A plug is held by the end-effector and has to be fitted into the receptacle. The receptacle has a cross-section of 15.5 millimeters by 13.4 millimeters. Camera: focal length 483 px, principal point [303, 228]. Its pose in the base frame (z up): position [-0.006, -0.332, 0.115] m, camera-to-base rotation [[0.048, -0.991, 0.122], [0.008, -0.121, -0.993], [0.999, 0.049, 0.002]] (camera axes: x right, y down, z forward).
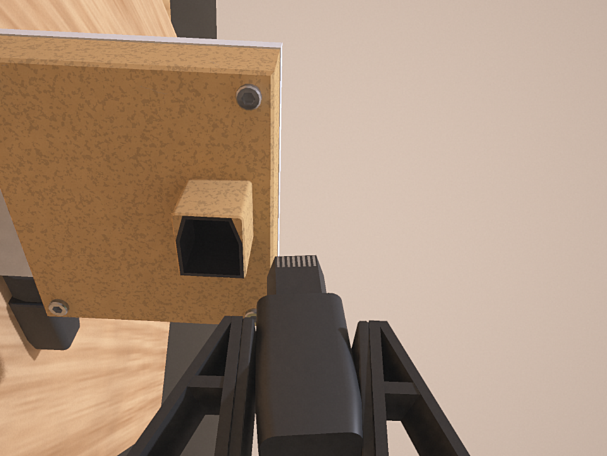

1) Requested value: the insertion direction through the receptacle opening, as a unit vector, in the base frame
[0.67, -0.74, 0.00]
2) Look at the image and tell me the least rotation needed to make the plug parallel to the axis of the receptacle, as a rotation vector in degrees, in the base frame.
[-4, -4, 0]
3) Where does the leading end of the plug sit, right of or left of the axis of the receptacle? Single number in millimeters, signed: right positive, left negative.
20.3
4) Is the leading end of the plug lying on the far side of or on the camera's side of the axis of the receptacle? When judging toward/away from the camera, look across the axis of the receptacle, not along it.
far side
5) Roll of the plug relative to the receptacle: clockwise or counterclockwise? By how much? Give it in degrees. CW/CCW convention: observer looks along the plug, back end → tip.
counterclockwise, 1°
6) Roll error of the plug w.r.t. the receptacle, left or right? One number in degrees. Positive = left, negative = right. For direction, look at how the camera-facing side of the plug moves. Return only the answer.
1
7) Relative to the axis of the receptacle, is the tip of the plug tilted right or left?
left
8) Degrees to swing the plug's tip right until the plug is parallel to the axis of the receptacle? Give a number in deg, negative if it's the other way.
5
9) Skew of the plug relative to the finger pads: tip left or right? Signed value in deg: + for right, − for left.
-6
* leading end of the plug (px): [295, 280]
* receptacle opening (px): [209, 248]
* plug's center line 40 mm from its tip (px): [309, 450]
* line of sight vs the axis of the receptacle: 39°
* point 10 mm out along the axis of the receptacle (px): [200, 277]
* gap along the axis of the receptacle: 5.1 mm
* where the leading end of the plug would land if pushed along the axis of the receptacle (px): [296, 266]
